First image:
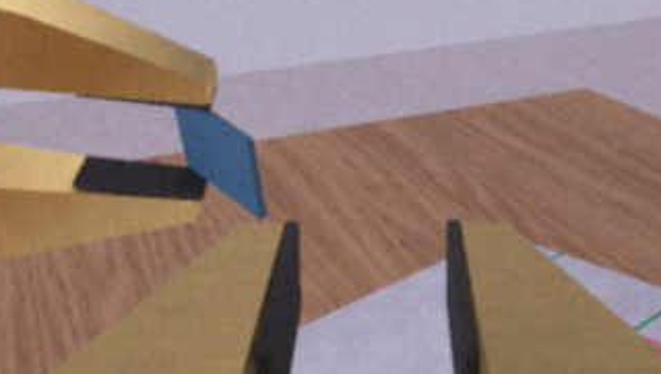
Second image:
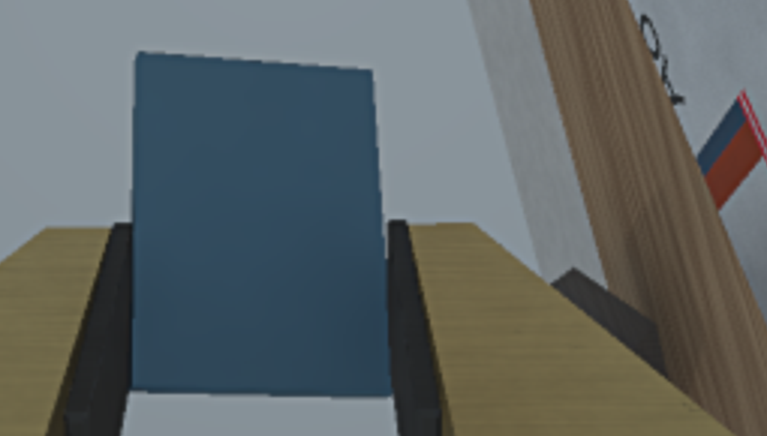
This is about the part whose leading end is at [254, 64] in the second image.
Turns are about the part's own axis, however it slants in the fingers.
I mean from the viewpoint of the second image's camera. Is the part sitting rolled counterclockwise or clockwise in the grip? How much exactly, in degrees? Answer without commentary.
Clockwise, 15°
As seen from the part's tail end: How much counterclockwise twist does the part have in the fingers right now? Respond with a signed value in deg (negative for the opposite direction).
-15
